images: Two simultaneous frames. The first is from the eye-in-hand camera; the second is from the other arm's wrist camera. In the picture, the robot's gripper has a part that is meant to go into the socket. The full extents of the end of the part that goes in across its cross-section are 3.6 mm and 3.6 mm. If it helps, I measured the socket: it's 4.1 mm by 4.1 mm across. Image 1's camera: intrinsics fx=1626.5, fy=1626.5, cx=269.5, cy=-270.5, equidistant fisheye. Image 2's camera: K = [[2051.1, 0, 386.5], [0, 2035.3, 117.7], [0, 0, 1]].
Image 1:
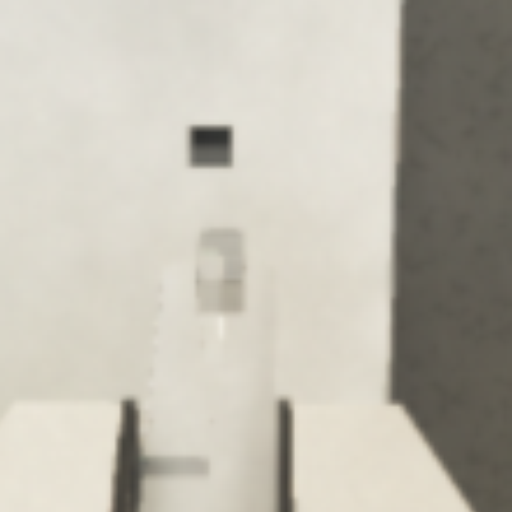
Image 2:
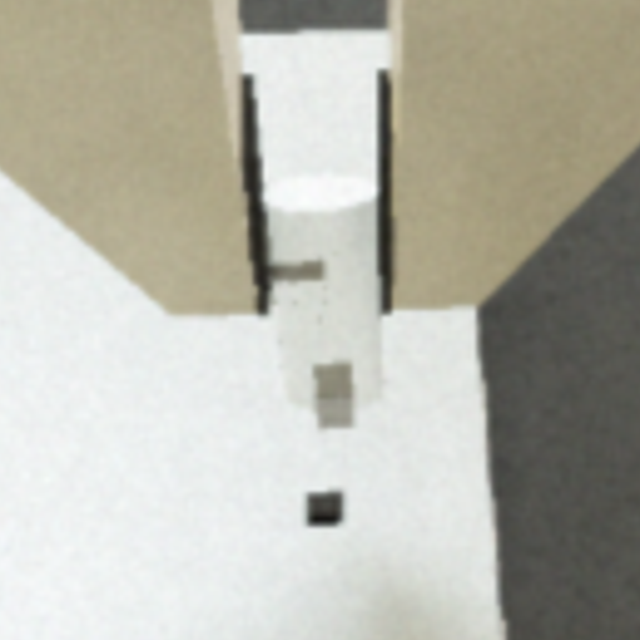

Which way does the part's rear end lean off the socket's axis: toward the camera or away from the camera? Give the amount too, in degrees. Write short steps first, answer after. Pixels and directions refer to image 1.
Tip at (223, 235)
30 mm back along its center line: (207, 487)
If it were straight, that would be at (219, 443)
The difference has a component of 47.0 px away from the camera
At about 11.99 px/mm, that's 47.0 / 11.99 = 3.9 mm
Its rear end leans asin(3.9 / 30) = 7° that way, so its tip points toward the camera
Final answer: 7° away

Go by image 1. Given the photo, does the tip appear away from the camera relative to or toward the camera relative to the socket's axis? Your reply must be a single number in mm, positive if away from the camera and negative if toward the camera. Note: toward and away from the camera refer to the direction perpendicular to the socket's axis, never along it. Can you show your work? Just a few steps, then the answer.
Image 1: tip at (223, 235), socket at (210, 146)
Image 2: tip at (336, 422), socket at (325, 508)
Let g be the gap along the axis, d the offset away from image 1's camera, and s the offset to the right in image 1
s ≈ 1.4 mm
In image 1 it looks 7.3 mm out along the axis: 0.41 g + 0.91 d - 0.01 s = 7.3
In image 2 it looks 8.1 mm out along the axis: 0.53 g - 0.85 d - 0.04 s = 8.1
Solving: g = 16.4 mm, d = 0.6 mm
Final answer: 0.6
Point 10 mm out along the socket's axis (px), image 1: (208, 194)
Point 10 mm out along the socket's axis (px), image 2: (323, 453)
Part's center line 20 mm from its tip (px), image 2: (328, 317)
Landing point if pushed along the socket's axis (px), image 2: (338, 513)
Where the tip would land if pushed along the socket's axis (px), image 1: (225, 152)
